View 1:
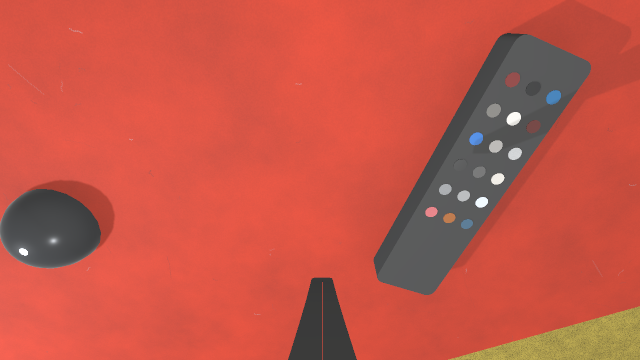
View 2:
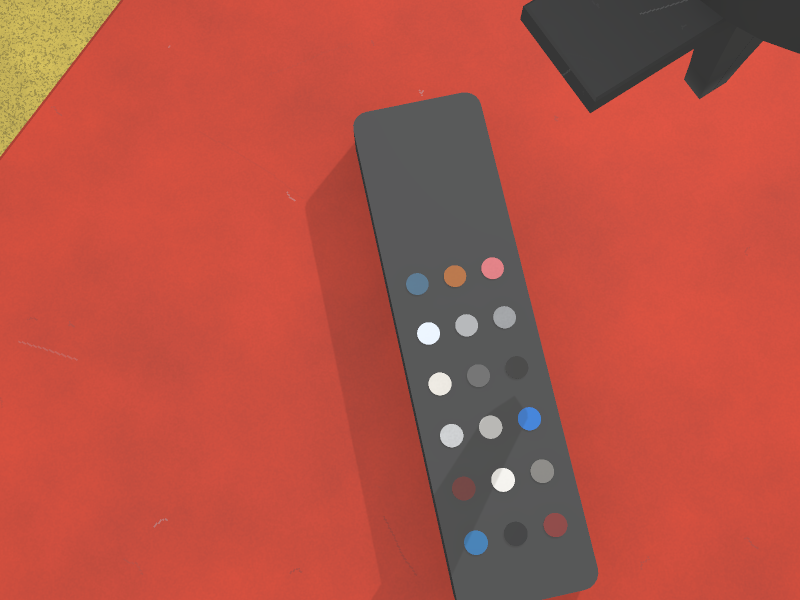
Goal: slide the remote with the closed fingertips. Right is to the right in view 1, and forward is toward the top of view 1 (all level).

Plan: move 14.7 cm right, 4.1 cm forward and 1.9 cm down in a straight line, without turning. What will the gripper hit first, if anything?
Nothing
